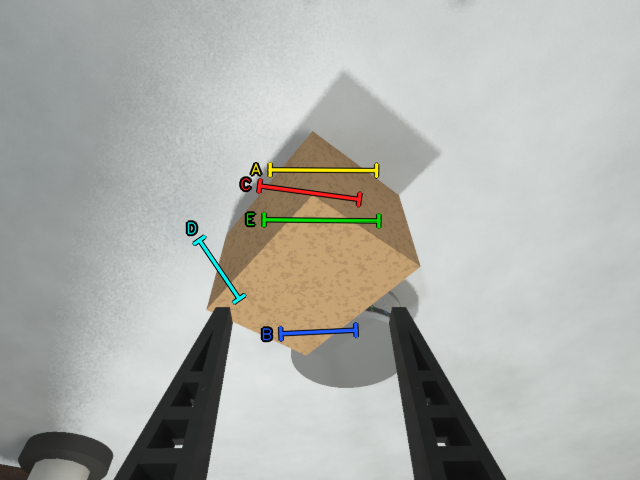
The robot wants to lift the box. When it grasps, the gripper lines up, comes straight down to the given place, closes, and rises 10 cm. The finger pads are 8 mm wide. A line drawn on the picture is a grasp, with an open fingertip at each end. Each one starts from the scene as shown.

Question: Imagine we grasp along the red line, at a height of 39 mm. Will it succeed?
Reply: No.

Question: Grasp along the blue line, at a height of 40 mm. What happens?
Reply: The fingers miss it, and close on air.

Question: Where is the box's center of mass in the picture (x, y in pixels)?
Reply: (309, 248)
